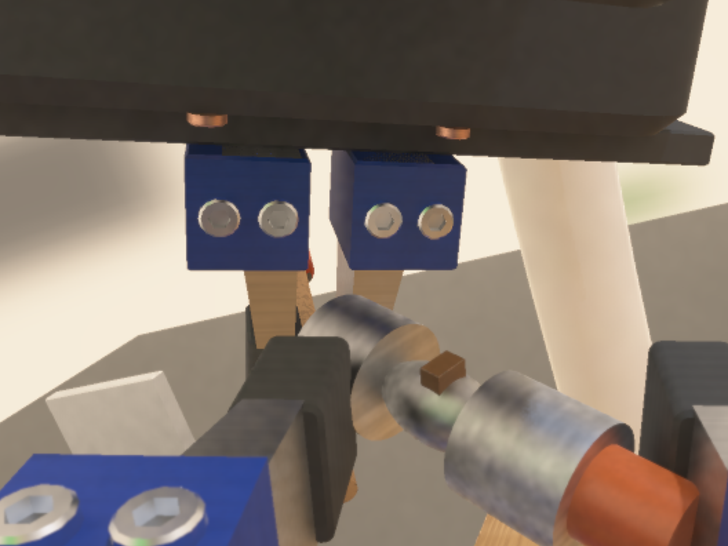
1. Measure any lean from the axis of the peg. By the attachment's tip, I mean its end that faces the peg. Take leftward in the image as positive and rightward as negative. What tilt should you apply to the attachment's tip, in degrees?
-33°
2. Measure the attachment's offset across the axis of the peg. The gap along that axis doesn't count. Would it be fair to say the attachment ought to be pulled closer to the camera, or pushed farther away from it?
pushed
